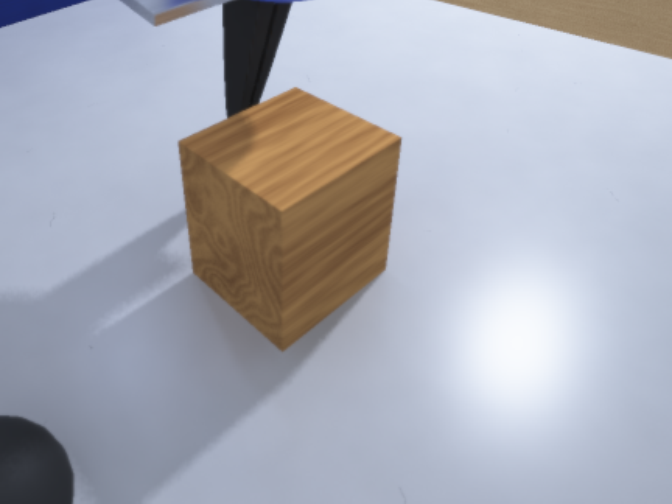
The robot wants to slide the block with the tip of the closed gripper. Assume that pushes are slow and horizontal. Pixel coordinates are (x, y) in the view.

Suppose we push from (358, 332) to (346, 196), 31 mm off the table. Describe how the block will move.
It slides, and turns counterclockwise by about 30° (seen from above).
